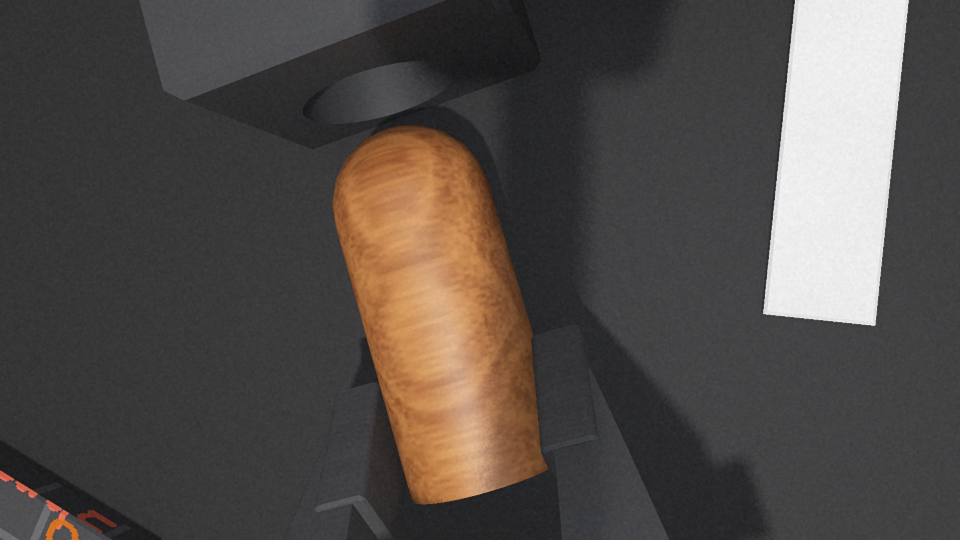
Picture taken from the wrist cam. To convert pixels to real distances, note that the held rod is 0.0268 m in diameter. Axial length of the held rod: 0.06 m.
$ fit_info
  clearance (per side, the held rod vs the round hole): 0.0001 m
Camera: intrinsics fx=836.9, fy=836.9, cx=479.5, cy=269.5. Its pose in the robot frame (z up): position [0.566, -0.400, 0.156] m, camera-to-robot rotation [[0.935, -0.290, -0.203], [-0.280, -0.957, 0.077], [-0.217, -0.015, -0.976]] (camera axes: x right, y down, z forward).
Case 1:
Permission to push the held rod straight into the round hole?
Yes. It's lined up and straight, so slide it straight in.

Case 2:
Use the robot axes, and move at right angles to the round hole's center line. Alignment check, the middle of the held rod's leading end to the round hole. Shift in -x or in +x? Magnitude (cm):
0.01 cm -x

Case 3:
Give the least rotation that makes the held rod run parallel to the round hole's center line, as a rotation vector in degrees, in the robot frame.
[0, 0, 0]

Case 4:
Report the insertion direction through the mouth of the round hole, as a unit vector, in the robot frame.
[0.00, 1.00, 0.00]
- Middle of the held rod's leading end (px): (391, 131)
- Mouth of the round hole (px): (380, 94)
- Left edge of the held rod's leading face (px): (376, 135)
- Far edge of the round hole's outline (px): (386, 115)
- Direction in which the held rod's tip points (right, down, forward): [-0.28, -0.96, 0.08]
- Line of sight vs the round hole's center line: 72°
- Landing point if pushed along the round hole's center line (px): (380, 94)
